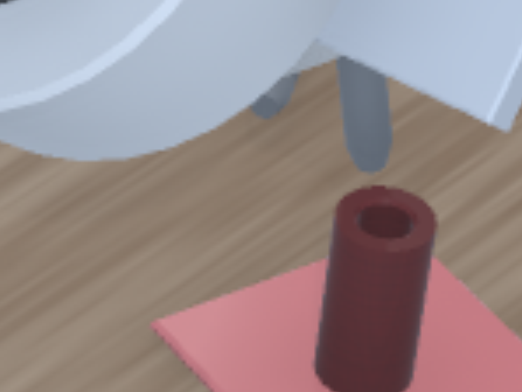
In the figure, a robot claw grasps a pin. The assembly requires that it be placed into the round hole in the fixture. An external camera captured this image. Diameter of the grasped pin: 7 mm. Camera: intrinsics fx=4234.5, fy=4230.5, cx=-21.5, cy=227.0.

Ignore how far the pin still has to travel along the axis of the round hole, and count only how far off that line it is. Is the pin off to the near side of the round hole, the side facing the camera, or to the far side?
far

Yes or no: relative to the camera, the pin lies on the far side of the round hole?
Yes

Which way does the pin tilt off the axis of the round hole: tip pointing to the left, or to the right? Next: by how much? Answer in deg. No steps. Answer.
10° right

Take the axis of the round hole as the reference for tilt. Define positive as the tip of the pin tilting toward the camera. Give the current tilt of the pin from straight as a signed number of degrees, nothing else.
-5

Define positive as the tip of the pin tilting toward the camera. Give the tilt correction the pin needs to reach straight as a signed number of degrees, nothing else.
5

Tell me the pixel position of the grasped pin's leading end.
(371, 161)

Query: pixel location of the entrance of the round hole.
(385, 218)

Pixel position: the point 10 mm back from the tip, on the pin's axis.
(365, 112)

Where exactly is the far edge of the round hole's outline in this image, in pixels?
(388, 201)

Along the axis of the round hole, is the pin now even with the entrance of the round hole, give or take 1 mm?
yes

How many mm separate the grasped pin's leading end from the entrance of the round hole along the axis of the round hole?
1 mm

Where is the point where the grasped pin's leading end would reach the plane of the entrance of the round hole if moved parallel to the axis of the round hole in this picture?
(370, 165)
